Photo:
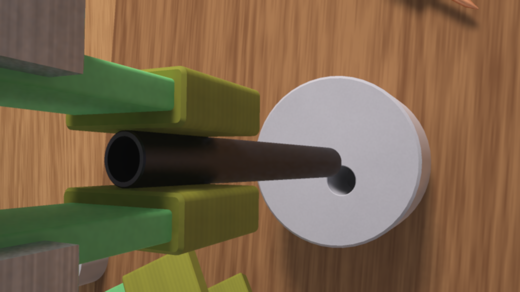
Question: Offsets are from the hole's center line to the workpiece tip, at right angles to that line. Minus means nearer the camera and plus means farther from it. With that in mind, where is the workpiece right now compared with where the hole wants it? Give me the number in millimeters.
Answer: -6 mm

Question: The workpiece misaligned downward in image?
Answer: No

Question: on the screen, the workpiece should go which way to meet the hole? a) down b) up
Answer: a

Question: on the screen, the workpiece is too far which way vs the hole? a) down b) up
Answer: b

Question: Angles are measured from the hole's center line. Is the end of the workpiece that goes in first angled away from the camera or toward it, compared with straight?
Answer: toward

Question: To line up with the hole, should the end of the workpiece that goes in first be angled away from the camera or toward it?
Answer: away
